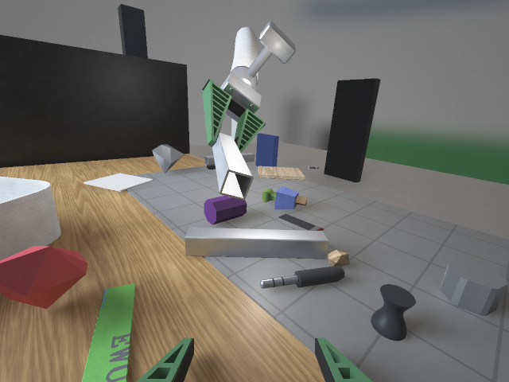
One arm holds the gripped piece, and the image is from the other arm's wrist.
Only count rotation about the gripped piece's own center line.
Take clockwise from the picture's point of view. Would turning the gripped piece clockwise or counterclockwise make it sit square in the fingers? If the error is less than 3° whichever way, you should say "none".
clockwise
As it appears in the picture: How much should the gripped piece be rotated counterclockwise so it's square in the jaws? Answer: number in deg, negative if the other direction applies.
-16.0
